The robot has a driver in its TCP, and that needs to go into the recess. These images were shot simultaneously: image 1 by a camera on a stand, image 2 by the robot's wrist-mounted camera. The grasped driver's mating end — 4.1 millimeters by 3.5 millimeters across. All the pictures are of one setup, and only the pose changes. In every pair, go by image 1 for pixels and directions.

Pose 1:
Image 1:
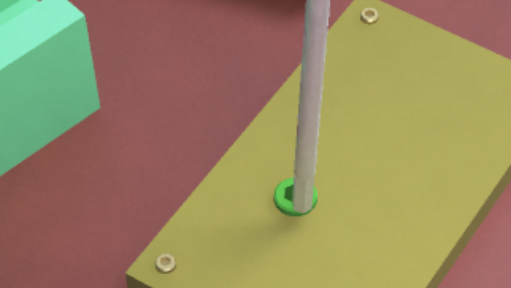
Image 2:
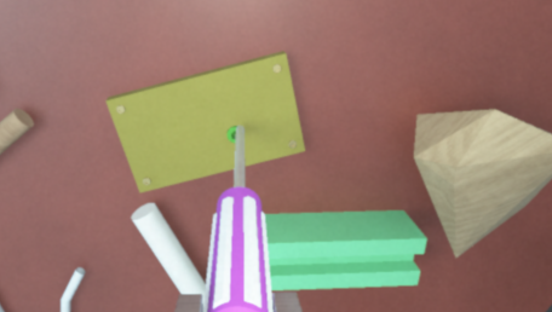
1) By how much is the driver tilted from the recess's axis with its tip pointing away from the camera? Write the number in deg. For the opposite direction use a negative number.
-4
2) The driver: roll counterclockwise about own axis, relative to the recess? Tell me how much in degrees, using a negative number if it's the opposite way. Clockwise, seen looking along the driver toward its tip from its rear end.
11
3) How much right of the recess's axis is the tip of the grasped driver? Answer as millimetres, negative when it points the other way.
1.2

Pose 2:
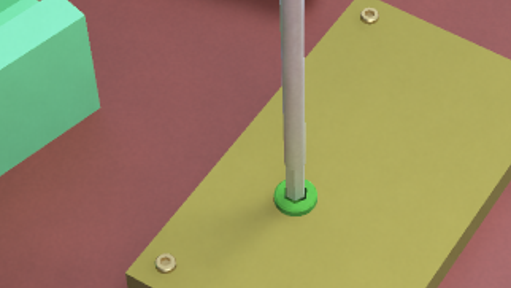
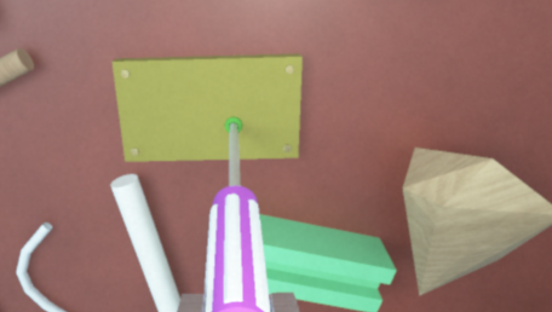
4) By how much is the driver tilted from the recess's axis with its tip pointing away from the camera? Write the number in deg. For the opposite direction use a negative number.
0
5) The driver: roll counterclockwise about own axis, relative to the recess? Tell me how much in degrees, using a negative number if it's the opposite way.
0
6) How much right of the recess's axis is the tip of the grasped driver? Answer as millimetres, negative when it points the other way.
0.0

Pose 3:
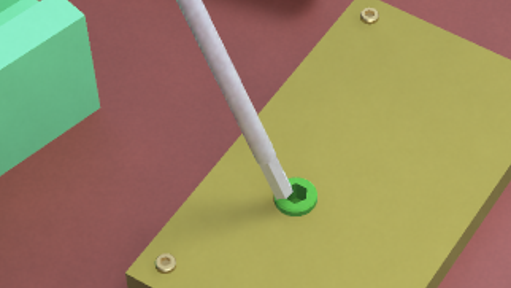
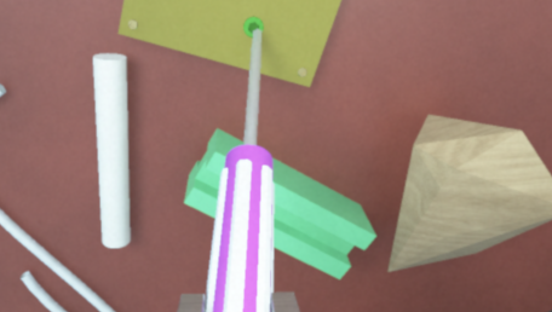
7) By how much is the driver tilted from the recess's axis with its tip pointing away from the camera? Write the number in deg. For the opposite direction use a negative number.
-11
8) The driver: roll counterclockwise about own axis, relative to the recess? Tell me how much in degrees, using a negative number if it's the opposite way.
17
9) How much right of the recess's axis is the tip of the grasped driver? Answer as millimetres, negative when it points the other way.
-2.2
